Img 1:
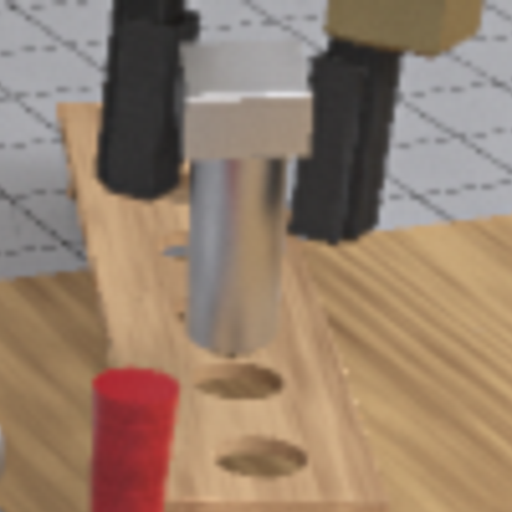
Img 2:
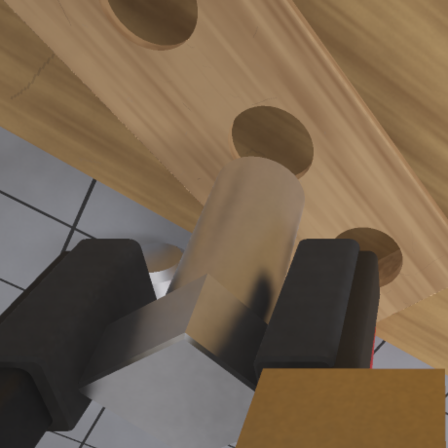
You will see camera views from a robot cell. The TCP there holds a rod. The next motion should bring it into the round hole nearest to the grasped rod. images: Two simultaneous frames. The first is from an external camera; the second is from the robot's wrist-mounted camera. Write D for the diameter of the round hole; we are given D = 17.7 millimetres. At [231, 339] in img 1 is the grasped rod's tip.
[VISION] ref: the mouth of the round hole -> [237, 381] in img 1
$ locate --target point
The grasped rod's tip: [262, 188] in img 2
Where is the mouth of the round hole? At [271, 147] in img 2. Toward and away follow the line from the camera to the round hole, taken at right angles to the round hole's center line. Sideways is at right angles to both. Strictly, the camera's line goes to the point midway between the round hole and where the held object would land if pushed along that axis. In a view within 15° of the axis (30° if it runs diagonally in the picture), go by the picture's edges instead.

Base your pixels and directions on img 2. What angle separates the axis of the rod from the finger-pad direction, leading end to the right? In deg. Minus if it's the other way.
0
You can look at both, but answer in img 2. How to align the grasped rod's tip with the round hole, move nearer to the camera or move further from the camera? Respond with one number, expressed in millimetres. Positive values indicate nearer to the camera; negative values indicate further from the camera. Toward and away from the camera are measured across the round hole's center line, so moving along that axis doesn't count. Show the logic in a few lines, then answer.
Img 2: leading end at [262, 188], round hole at [271, 147]
Img 1: leading end at [231, 339], round hole at [237, 381]
Let g be the gap along the axis, d the offset away from img 2's camera, and s the offset to the right in img 2
s ≈ 2.0 mm
In img 2 it looks 8.0 mm out along the axis: 0.48 g + 0.88 d - 0.01 s = 8.0
In img 1 it looks 7.4 mm out along the axis: 0.92 g - 0.23 d - 0.32 s = 7.4
Solving: g = 9.7 mm, d = 3.8 mm
Answer: 3.8
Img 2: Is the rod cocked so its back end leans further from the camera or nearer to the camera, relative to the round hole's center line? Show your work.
Leading end at [262, 188]
50 mm back along its center line: [193, 390]
If it were straight, that would be at [182, 362]
The difference has a component of 25.3 px further from the camera
At about 4.78 px/mm, that's 25.3 / 4.78 = 5.3 mm
Its back end leans asin(5.3 / 50) = 6° that way, so its leading end points nearer to the camera
Answer: Further
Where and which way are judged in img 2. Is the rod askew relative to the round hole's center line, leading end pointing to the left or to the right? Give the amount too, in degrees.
Left, 3 degrees
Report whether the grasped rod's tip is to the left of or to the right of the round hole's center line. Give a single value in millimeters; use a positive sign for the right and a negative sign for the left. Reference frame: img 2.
2.0
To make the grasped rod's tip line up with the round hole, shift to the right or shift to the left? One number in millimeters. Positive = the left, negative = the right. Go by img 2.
2.0
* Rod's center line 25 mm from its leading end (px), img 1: [236, 214]
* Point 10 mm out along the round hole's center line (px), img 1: [242, 330]
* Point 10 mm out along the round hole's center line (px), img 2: [260, 169]
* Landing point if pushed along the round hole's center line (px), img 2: [273, 166]
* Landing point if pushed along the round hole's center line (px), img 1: [226, 388]
